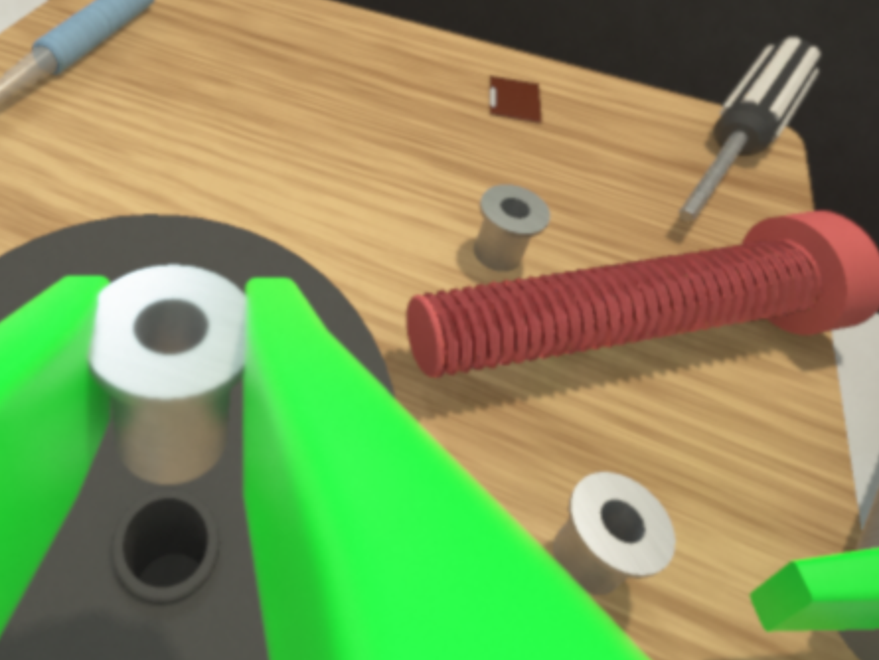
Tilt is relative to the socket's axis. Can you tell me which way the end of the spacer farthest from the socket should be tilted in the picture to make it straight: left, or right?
Left
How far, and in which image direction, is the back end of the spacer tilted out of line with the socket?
2.9° to the right
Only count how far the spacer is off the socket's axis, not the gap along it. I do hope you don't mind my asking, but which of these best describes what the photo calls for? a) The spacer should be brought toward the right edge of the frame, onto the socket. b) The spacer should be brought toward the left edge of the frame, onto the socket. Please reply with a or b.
b
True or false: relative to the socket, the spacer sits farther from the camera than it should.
False
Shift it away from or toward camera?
Away
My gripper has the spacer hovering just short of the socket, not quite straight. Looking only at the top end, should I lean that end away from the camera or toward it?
Toward the camera.
